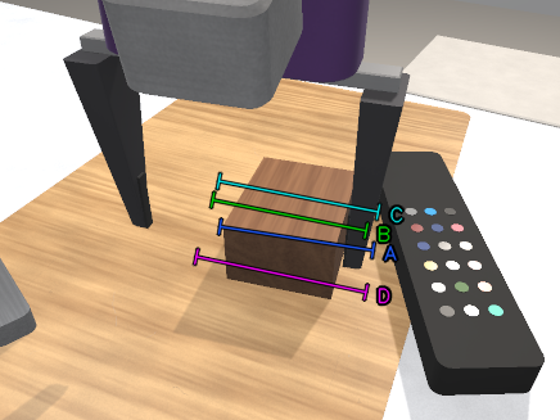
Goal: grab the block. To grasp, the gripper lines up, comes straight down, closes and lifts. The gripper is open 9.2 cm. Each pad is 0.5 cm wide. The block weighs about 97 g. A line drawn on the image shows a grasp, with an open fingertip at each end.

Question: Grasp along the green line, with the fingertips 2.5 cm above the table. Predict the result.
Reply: It's held firmly, and lifts cleanly.
